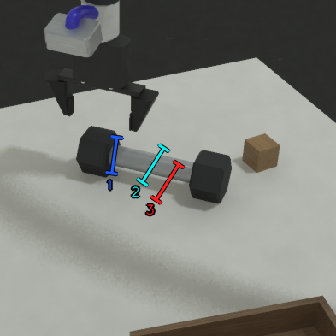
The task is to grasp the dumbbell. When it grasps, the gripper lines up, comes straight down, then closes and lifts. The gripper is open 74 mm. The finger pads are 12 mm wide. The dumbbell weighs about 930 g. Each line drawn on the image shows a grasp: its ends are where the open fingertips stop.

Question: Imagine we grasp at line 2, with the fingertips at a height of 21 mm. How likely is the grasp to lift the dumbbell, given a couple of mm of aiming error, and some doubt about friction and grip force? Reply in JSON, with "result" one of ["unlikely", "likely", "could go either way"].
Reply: {"result": "likely"}
